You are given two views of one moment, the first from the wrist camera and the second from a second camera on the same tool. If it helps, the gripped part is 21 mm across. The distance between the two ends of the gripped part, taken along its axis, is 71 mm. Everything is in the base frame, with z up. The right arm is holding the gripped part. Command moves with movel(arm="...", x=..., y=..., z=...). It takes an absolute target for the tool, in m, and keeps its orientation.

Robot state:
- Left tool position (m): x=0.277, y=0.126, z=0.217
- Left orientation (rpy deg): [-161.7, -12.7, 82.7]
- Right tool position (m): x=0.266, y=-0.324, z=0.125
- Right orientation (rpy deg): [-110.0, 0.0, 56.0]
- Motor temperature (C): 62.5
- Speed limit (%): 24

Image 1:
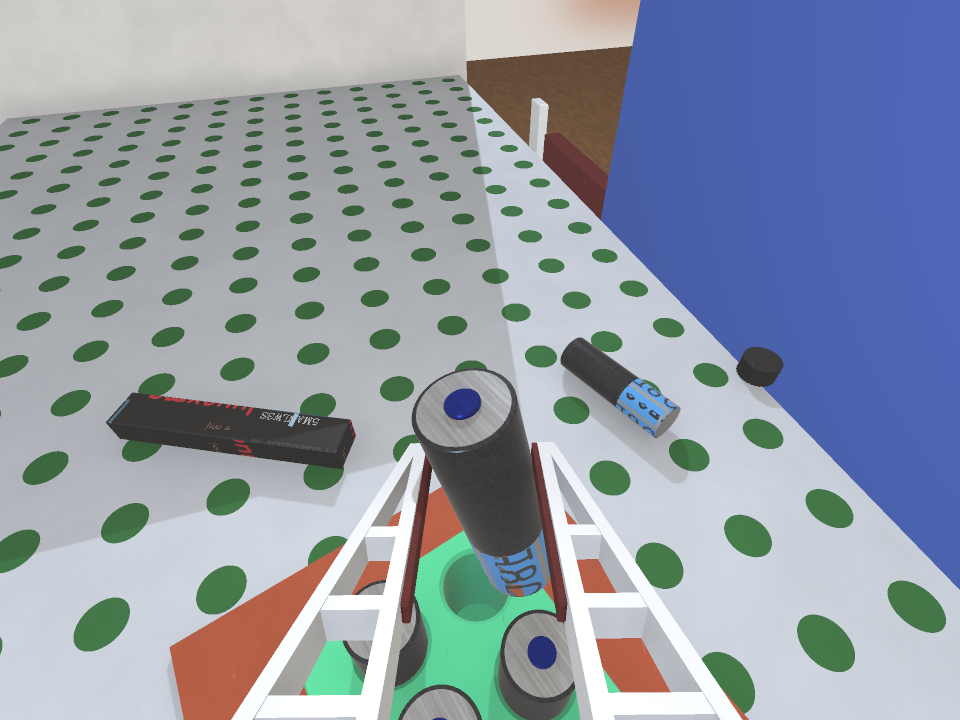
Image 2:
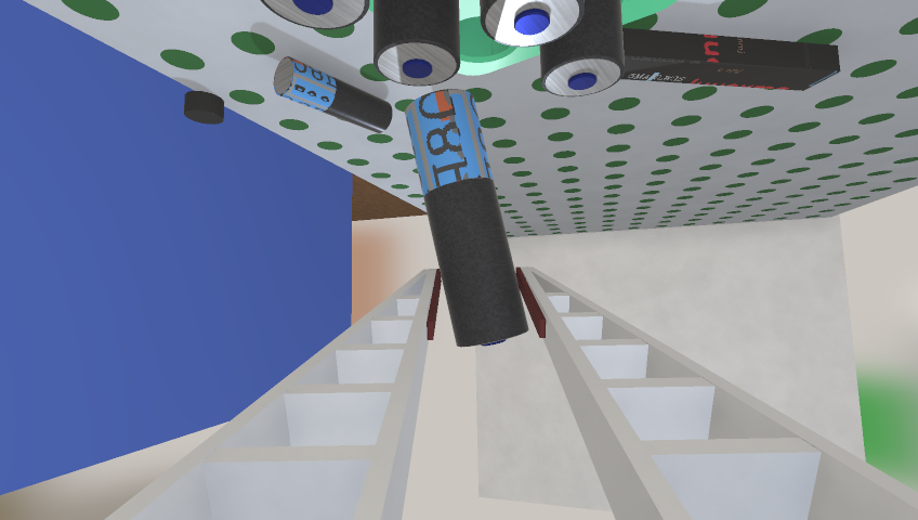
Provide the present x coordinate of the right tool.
0.266
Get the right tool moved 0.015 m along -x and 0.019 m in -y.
movel(arm="right", x=0.251, y=-0.343, z=0.125)
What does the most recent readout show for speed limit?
24%
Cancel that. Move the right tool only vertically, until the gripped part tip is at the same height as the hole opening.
movel(arm="right", x=0.266, y=-0.324, z=0.105)
